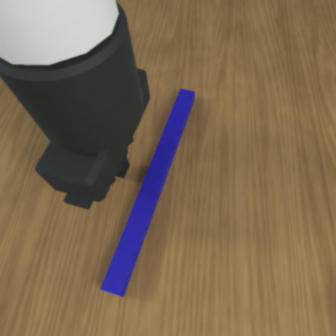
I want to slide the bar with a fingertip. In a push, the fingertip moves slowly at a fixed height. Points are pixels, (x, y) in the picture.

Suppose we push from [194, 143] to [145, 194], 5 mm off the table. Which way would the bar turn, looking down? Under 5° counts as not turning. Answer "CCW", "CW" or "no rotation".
no rotation
